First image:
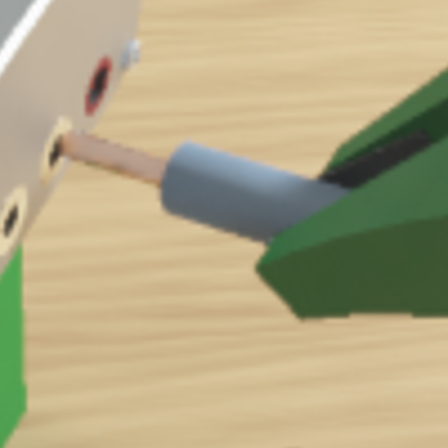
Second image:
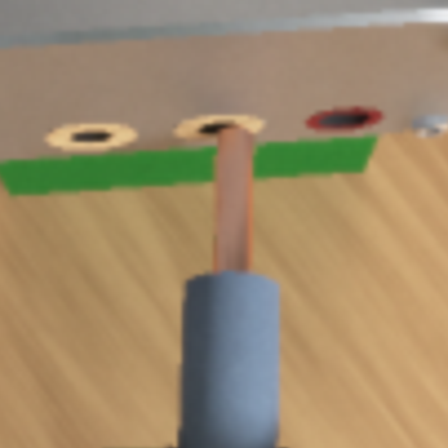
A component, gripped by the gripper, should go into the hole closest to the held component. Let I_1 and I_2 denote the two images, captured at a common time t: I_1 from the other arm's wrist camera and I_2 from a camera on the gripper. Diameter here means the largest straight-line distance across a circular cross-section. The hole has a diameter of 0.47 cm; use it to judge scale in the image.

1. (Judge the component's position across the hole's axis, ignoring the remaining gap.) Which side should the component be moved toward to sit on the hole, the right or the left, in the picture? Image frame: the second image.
left
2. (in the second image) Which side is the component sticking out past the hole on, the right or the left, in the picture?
right
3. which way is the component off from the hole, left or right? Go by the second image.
right
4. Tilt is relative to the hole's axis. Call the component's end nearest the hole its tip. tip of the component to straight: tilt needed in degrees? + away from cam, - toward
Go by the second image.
-10°
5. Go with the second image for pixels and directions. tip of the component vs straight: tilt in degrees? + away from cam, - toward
+10°
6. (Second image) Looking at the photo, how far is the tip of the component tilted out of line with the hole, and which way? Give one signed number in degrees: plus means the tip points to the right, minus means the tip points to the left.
6°
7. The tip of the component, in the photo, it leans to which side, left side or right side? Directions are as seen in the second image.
right
